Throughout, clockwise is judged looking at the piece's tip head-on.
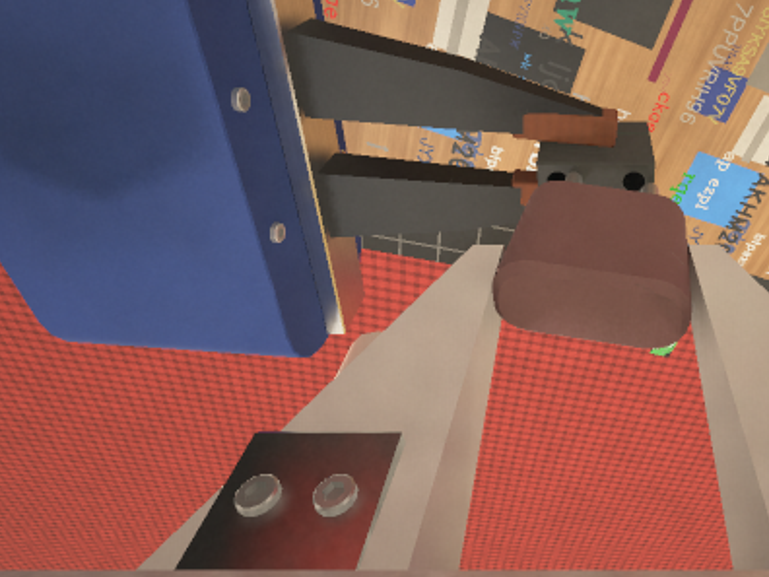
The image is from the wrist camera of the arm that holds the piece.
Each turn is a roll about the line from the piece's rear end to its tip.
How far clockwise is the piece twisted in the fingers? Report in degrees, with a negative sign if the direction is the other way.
-6
